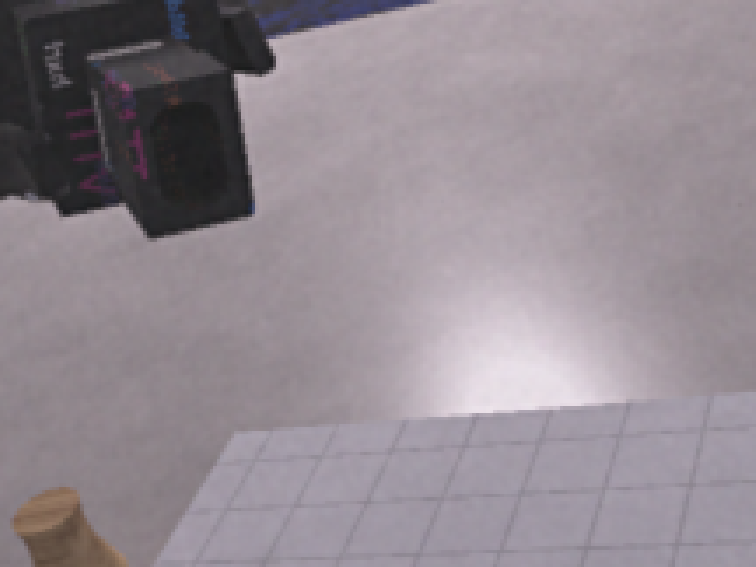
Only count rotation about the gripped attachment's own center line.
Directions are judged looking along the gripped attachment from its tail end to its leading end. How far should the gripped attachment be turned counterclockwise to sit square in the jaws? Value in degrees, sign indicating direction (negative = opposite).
-17
